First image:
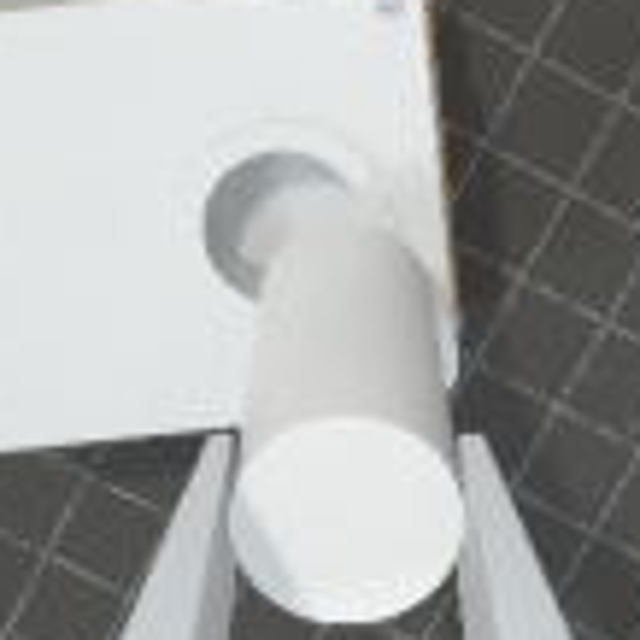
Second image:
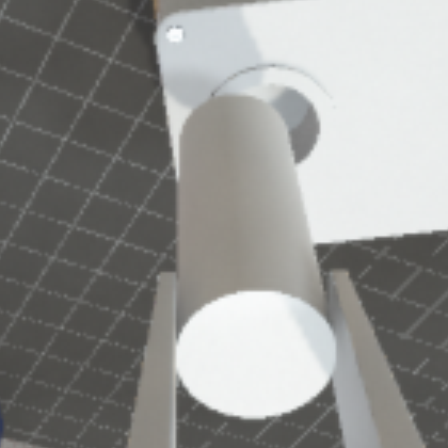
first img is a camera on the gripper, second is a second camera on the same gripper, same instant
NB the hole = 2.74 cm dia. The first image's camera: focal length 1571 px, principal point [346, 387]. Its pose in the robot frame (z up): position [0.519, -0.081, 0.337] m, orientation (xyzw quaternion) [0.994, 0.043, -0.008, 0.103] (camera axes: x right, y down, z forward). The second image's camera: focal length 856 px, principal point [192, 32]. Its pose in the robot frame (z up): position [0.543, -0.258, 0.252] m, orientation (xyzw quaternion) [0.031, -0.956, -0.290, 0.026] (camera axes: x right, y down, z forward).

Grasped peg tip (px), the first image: [346, 303]
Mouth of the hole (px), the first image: [283, 230]
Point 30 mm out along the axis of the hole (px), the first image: [276, 291]
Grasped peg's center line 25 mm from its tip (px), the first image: [346, 363]
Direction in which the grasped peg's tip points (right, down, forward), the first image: [0.00, -0.40, 0.92]
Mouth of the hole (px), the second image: [269, 129]
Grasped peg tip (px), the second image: [233, 143]
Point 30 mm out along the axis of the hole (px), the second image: [280, 190]
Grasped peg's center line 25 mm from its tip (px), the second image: [239, 199]
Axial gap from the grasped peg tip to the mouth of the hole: 18 mm
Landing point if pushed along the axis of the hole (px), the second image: [230, 109]
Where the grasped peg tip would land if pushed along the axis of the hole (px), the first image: [346, 265]

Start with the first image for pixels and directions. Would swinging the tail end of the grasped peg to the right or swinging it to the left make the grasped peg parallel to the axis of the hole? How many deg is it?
0.0°

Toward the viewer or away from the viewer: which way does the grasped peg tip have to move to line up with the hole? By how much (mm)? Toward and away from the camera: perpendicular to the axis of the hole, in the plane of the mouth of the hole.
Toward, 6 mm

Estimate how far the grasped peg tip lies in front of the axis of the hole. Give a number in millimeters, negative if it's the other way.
-6
